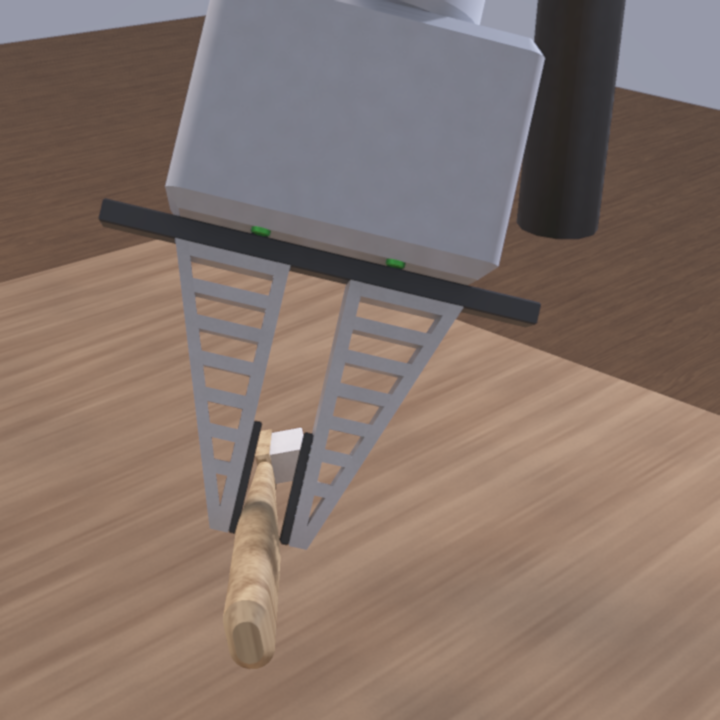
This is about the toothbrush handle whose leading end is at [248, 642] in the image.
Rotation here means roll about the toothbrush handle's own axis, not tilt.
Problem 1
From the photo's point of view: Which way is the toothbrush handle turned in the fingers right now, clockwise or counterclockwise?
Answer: counterclockwise
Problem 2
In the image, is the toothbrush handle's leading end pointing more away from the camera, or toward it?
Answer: toward
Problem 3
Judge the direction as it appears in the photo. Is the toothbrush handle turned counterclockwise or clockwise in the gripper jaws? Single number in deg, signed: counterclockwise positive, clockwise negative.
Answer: +24
